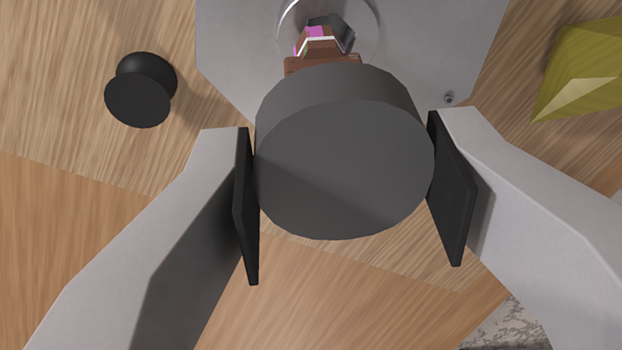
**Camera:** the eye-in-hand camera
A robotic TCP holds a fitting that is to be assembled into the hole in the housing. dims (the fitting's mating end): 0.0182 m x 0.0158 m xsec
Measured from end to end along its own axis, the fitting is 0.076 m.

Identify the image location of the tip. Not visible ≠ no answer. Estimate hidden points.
(318, 45)
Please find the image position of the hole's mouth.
(328, 40)
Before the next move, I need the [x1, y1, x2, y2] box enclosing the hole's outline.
[301, 14, 354, 65]
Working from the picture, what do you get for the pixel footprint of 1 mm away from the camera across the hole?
2.5
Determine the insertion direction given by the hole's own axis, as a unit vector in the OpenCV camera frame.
[-0.07, -0.64, 0.77]
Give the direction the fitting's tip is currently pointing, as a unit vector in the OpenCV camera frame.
[-0.07, -0.64, 0.77]
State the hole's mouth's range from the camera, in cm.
17.8 cm
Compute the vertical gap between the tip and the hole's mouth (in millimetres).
3.5 mm
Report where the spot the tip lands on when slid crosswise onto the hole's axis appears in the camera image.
(329, 44)
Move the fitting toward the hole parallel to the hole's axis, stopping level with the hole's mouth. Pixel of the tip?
(317, 41)
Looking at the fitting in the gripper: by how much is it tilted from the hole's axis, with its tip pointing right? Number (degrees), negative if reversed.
0.0
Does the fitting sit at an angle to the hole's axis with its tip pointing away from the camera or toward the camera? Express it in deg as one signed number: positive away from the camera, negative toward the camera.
0.0
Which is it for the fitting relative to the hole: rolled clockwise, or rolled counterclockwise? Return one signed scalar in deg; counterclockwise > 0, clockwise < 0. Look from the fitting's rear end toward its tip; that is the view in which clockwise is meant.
-11.8
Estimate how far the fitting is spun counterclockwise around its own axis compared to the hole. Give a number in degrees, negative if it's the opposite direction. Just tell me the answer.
-11.8
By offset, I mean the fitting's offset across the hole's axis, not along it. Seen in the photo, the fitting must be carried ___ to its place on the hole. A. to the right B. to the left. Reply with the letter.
A
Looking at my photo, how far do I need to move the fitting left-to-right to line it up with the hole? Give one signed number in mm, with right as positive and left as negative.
+3.9 mm
